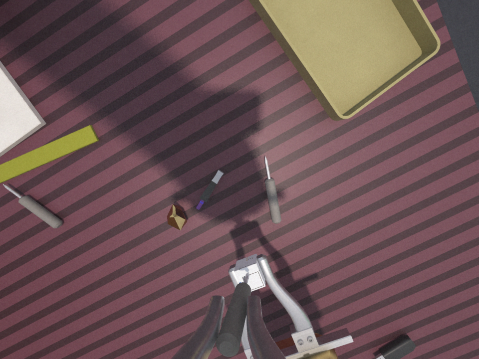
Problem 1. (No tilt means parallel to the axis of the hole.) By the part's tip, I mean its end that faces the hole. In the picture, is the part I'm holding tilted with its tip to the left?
No

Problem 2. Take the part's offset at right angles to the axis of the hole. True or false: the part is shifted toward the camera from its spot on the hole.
True

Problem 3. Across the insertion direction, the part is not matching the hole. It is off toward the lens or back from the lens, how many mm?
Toward the lens, 5.3 mm.

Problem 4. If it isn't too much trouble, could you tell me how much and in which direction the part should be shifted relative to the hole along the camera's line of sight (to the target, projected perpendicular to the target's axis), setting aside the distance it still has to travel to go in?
5.3 mm away from the camera

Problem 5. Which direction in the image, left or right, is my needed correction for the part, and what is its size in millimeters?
Left, 1.7 mm

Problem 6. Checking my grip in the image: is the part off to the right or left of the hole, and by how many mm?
Right, 1.7 mm
